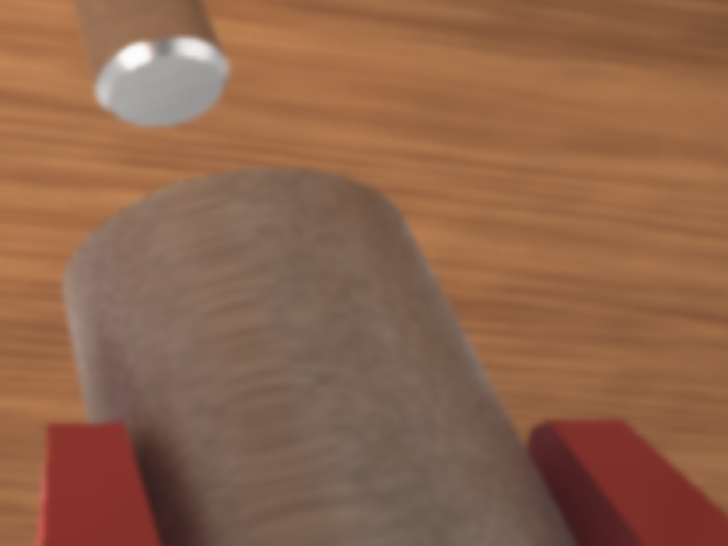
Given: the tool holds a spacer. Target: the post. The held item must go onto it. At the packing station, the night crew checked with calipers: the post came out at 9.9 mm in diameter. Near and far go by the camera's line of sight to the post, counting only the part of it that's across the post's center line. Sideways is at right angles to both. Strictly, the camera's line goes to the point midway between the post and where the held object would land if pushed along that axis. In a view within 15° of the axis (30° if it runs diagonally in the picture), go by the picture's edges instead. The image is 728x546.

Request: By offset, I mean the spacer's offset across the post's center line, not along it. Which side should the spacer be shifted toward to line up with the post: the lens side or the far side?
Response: the lens side
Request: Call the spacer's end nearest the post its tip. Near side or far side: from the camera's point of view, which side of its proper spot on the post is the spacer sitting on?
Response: Far side
